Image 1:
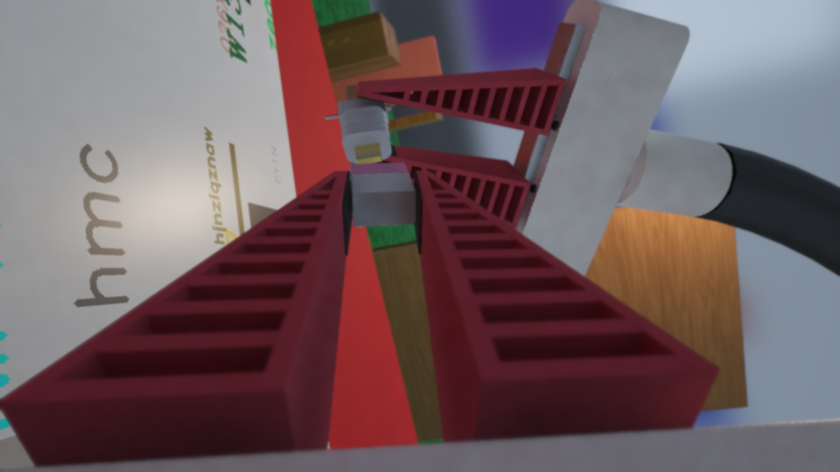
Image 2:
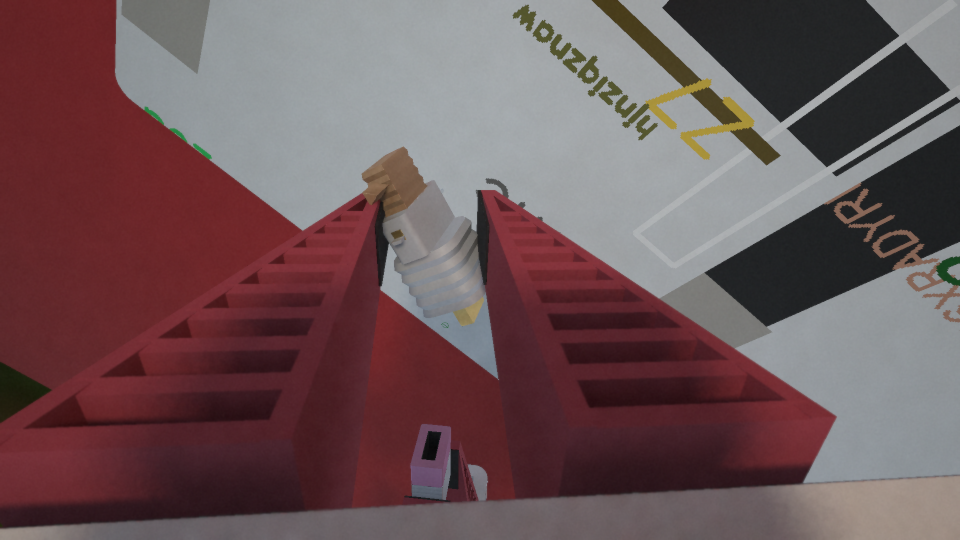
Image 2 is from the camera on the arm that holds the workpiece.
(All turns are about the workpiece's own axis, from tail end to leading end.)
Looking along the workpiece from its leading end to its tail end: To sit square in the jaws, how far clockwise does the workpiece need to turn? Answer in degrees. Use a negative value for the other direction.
23
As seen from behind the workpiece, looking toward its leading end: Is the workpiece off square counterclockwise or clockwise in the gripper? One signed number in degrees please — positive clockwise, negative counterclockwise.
23
